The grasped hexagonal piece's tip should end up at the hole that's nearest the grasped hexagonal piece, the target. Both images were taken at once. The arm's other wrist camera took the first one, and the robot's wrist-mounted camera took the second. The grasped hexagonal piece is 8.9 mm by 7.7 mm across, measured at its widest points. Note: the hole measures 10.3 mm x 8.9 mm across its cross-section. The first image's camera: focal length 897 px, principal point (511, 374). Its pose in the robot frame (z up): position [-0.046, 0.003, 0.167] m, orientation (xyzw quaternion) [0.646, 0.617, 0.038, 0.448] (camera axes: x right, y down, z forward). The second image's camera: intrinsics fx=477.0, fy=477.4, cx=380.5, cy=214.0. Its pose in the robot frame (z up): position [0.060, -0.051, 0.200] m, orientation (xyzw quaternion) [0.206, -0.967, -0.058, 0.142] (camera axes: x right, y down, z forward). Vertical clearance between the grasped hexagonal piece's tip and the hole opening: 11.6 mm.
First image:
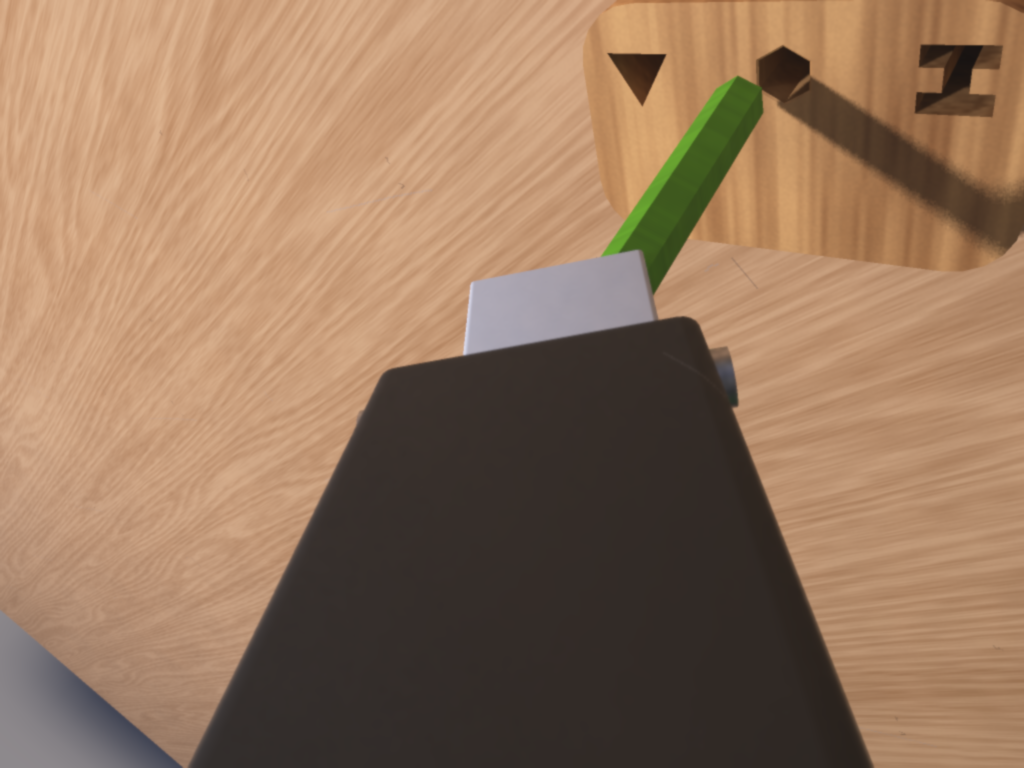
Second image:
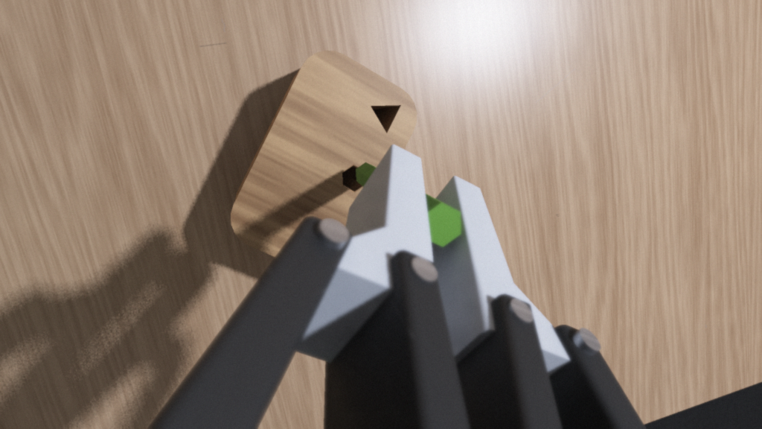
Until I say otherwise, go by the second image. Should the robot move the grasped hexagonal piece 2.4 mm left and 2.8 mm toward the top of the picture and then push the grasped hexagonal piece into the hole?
No. That move goes the wrong way. Tilt the grasped hexagonal piece's tail end 3° right, pivoting on its tip. Shift the grasped hexagonal piece 2.4 mm left and 2.8 mm toward the bottom of the picture. Then push it straight in.
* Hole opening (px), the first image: (783, 76)
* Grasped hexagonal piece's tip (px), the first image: (739, 100)
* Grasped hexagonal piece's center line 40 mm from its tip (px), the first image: (653, 235)
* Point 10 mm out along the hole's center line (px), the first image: (764, 101)
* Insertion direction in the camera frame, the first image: [0.50, -0.63, 0.60]
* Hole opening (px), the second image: (354, 178)
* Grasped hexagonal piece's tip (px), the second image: (366, 174)
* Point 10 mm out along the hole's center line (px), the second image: (359, 181)
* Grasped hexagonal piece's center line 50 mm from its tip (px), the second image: (398, 195)
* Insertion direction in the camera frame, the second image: [-0.25, -0.17, 0.95]
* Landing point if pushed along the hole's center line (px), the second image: (359, 171)
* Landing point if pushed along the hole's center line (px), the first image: (763, 71)
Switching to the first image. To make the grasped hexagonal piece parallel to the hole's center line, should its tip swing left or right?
Right
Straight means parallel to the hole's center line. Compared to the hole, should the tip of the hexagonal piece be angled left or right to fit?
Right.
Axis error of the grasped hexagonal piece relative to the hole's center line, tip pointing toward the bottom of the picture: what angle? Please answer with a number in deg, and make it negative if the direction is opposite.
-1
